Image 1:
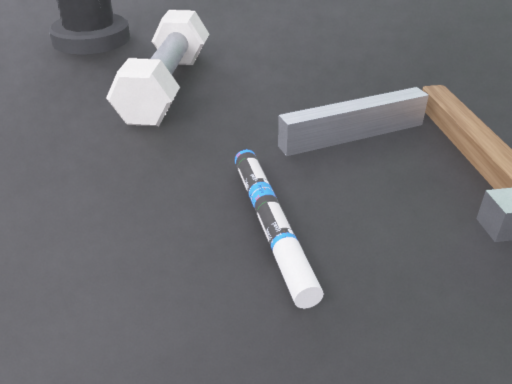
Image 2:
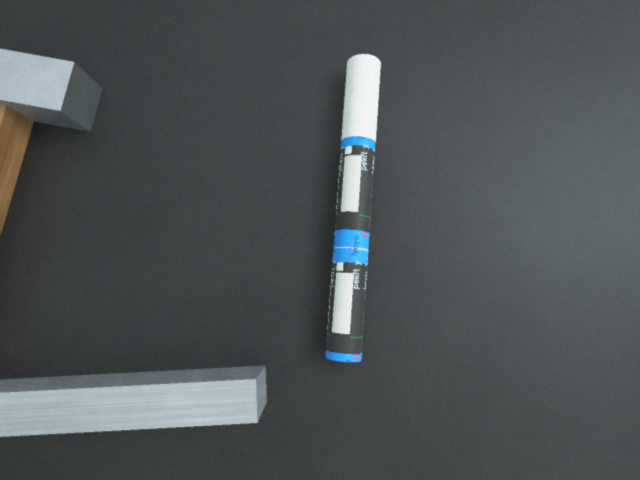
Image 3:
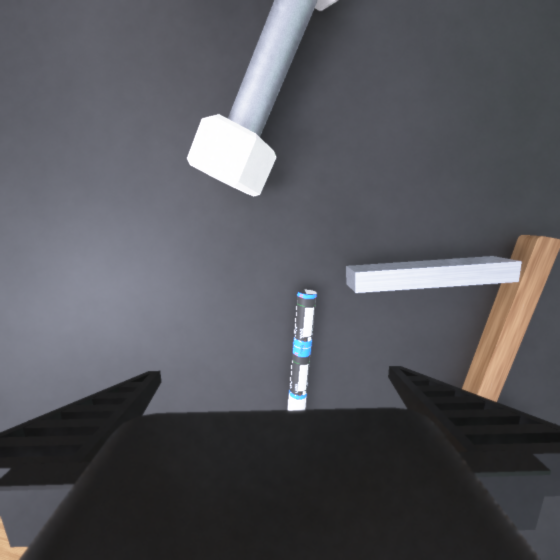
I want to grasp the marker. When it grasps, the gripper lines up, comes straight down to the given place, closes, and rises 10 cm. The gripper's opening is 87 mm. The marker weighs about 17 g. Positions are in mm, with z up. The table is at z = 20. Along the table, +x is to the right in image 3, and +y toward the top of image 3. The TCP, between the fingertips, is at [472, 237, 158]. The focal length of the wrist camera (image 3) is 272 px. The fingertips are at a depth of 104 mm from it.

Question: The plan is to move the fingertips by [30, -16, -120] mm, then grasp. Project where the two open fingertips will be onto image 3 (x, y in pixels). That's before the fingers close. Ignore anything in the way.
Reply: [258, 308] and [363, 307]

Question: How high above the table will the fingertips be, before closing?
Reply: 19 mm

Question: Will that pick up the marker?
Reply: No
